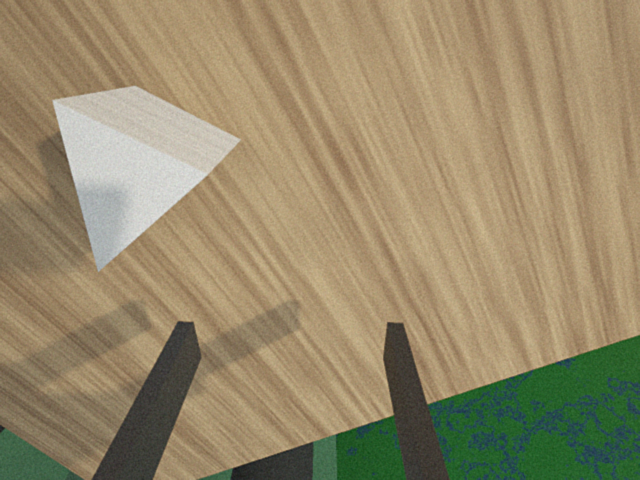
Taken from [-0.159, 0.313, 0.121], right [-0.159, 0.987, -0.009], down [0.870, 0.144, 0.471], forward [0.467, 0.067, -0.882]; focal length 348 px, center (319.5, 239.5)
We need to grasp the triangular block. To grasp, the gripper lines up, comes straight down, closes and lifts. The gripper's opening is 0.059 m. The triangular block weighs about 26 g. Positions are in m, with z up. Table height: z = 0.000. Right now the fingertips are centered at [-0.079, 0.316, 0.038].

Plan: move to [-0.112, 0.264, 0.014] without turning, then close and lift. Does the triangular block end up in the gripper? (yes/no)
yes

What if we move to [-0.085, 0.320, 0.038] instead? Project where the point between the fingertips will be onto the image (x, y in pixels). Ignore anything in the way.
[309, 324]

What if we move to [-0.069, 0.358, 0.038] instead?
[412, 374]

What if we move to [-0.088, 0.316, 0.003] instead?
[301, 257]
